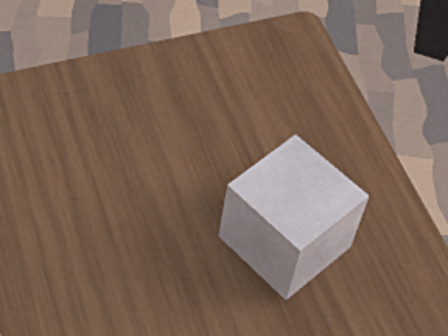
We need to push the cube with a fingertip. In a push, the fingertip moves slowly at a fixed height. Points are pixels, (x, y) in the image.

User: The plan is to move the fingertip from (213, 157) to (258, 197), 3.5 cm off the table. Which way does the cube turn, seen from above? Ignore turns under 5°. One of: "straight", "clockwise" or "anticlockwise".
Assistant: anticlockwise
